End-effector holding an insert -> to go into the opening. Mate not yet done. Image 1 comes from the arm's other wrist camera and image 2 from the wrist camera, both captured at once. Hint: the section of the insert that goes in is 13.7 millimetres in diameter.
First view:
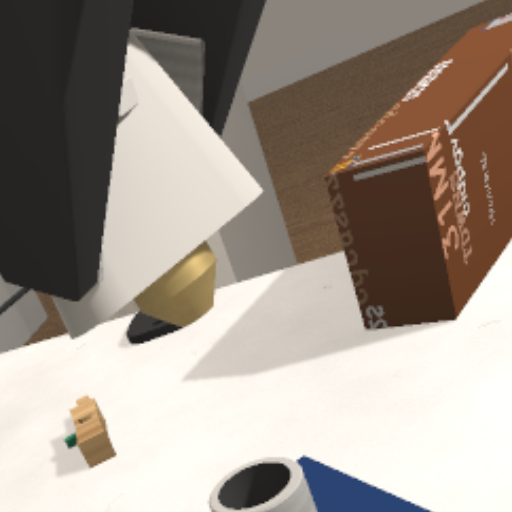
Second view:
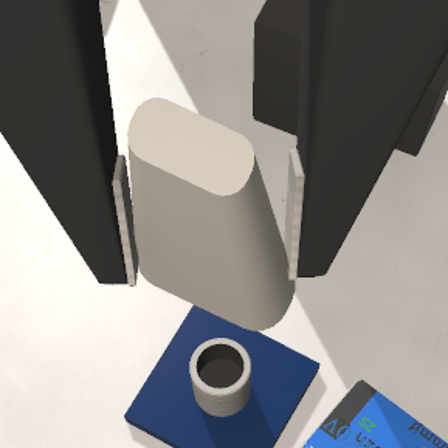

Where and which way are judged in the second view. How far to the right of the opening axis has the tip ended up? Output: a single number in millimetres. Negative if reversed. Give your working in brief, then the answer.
Tip at (218, 285), opening at (220, 366)
Gap along the axis ≈ 33.9 mm
Pushed straight in, it lands at (223, 356)
Its miss has a component of 3.5 px right
Scale that way ≈ 3.41 px/mm
Offset = 3.5 / 3.41 = 1.0 mm
So: 1.0
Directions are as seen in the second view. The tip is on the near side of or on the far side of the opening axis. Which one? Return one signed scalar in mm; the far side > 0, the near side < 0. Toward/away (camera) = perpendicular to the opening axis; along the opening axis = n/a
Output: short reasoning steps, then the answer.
The second view: tip at (218, 285), opening at (220, 366)
The first view: tip at (197, 316), opening at (253, 485)
Let g be the gap along the axis, d the offset away from the second view's camera, and s the offset to the right in the second view
s ≈ 1.0 mm
In the second view it looks 18.0 mm out along the axis: 0.45 g + 0.89 d - 0.01 s = 18.0
In the first view it looks 27.8 mm out along the axis: 0.86 g - 0.29 d - 0.43 s = 27.8
Solving: g = 33.9 mm, d = 3.1 mm
So: 3.1
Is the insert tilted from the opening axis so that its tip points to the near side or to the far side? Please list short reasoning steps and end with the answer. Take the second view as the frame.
Tip at (218, 285)
50 mm back along its center line: (194, 164)
If it were straight, that would be at (204, 82)
The difference has a component of 70.9 px to the near side
At about 5.79 px/mm, that's 70.9 / 5.79 = 12.2 mm
Its rear end leans asin(12.2 / 50) = 14° that way, so its tip points to the far side
So: far side
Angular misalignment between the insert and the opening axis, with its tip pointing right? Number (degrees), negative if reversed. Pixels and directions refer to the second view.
3
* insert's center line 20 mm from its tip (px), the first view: (123, 198)
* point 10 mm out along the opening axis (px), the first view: (235, 440)
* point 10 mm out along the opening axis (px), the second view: (218, 348)
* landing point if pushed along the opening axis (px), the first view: (266, 487)
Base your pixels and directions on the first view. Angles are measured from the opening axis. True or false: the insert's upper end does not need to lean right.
false
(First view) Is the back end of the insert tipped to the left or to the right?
left
